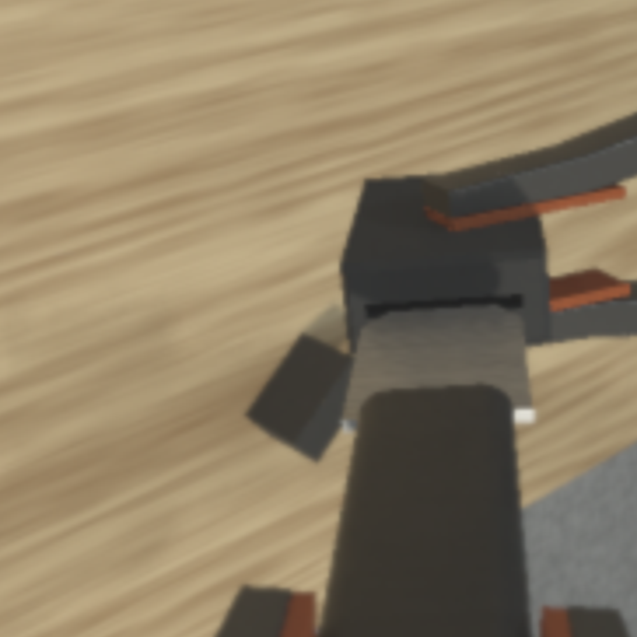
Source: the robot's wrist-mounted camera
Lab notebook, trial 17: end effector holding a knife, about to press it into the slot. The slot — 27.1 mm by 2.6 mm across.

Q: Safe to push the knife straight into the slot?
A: Yes. It's lined up and straight, so slide it straight in.

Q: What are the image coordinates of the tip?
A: (442, 310)

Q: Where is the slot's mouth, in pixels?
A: (443, 306)

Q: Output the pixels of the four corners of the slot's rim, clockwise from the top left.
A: (364, 304), (523, 293), (524, 308), (365, 318)

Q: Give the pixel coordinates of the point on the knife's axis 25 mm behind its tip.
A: (439, 364)

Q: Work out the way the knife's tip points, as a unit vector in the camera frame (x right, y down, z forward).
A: [0.07, -0.33, 0.94]

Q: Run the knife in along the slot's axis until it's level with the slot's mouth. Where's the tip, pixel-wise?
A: (442, 306)
